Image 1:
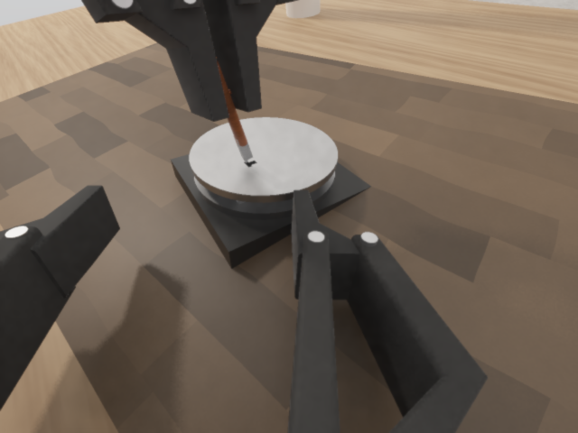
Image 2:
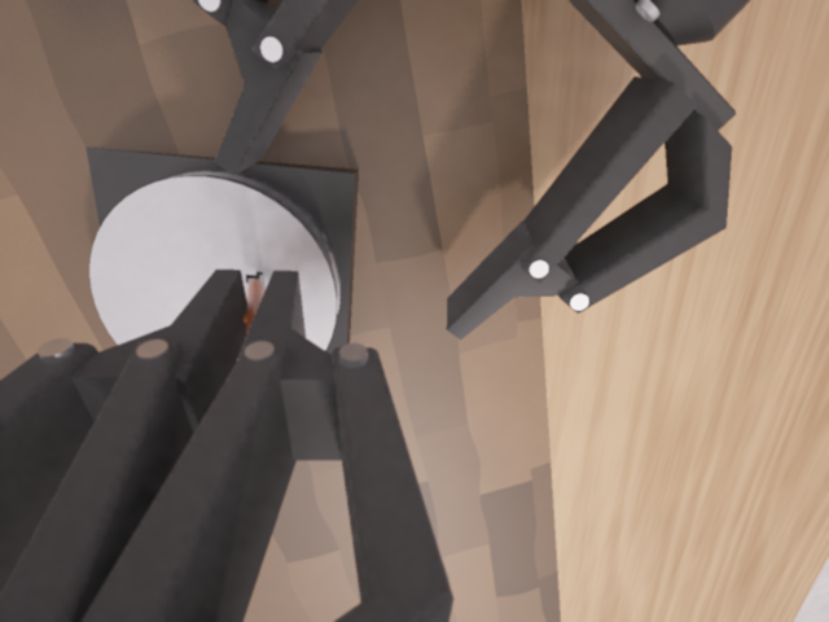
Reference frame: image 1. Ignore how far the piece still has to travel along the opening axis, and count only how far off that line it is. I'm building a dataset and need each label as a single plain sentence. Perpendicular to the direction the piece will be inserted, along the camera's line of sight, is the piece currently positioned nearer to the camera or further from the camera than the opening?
It is positioned nearer to the camera.

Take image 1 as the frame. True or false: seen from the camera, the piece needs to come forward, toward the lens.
False

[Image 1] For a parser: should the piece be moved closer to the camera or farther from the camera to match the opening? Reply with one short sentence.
It should be moved farther from the camera.

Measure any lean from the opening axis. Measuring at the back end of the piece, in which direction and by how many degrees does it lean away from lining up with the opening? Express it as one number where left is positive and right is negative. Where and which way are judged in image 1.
+11°

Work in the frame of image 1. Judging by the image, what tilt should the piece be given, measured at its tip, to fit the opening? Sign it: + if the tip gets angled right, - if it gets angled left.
-11°

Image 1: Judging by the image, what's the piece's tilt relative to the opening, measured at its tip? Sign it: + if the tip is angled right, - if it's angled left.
11°

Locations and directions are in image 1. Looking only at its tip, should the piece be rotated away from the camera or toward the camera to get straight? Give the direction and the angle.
Toward the camera, 11°

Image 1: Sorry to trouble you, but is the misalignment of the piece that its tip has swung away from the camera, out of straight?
Yes

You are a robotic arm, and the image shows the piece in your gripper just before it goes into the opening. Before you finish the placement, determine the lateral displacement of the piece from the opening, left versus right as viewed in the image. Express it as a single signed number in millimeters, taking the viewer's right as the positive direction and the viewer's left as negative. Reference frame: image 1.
-1.0 mm

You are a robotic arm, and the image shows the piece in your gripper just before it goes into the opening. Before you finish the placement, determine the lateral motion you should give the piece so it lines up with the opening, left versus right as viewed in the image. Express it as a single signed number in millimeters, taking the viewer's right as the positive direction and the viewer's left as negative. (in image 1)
+1.0 mm

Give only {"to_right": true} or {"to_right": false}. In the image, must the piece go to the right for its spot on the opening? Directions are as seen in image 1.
{"to_right": true}
